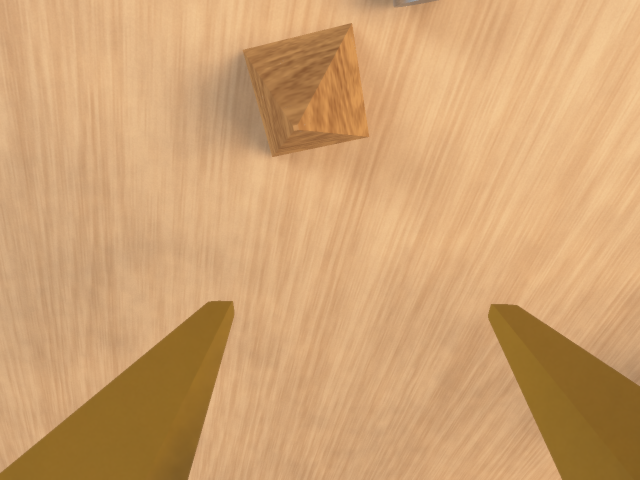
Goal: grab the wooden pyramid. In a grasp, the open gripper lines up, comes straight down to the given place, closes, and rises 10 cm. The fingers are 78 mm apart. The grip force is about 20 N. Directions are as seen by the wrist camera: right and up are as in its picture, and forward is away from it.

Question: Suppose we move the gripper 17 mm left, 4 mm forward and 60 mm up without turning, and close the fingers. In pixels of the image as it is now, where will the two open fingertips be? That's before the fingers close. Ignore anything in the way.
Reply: [184, 117] and [429, 117]

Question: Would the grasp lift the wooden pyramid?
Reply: Yes.

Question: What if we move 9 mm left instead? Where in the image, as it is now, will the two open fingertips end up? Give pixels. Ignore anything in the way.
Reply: [204, 306] and [459, 309]

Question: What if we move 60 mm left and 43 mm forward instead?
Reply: [115, 288] and [298, 290]
